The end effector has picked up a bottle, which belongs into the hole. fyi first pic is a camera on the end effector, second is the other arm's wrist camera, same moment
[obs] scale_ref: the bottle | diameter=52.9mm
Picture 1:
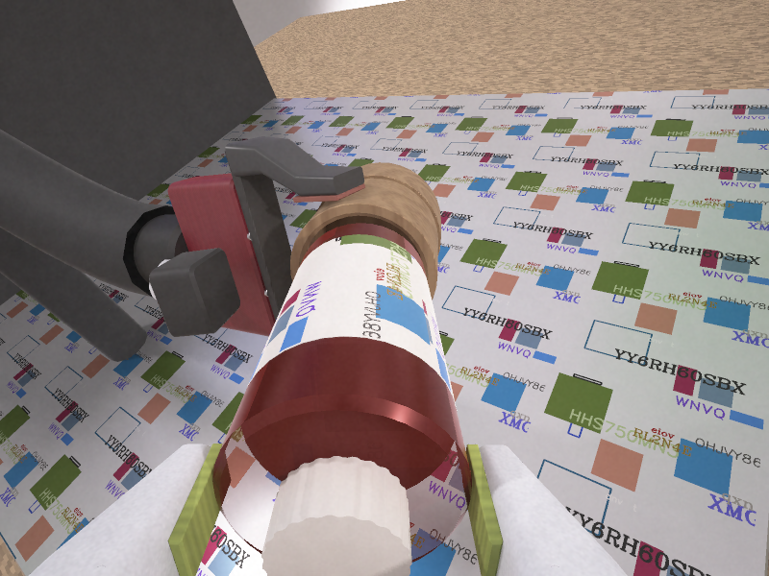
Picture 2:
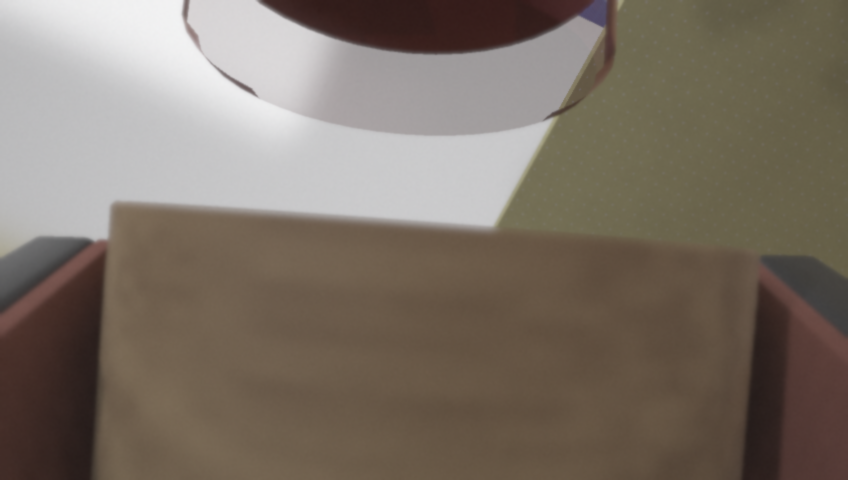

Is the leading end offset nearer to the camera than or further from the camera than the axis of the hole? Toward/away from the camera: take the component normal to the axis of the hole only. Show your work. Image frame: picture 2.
Picture 2: leading end at (399, 79), hole at (432, 226)
Picture 1: leading end at (362, 281), hole at (362, 275)
Let g be the gap along the axis, d the offset away from picture 2's camera, and s the offset to the right in picture 2
s ≈ -5.5 mm
In picture 2 it looks 18.6 mm out along the axis: 1.0 g - 0.01 d = 18.6
In picture 1 it looks 1.0 mm across the axis (right is positive): 0.86 d + 0.52 s = 1.0
Solving: g = 18.6 mm, d = 4.5 mm
So: further
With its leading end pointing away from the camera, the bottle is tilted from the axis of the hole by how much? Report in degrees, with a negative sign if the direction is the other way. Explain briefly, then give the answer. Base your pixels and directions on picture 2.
Leading end at (399, 79)
10 mm back along its center line: (405, 6)
If it were straight, that would be at (405, 2)
The difference has a component of 3.8 px further from the camera
At about 3.0 px/mm, that's 3.8 / 3.0 = 1.3 mm
Its rear end leans asin(1.3 / 10) = 7° that way, so its leading end points nearer to the camera
So: -7
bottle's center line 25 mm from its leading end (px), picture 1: (360, 311)
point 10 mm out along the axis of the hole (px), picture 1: (358, 285)
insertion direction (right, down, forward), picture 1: [0.12, -0.45, 0.89]
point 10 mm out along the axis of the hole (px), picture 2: (438, 144)
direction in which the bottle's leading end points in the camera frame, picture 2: [-0.08, 0.99, -0.11]
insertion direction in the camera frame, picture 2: [-0.08, 1.00, 0.02]
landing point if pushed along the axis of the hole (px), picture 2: (388, 223)
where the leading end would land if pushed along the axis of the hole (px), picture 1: (369, 263)
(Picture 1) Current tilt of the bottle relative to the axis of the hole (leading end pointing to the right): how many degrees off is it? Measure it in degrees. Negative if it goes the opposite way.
-6
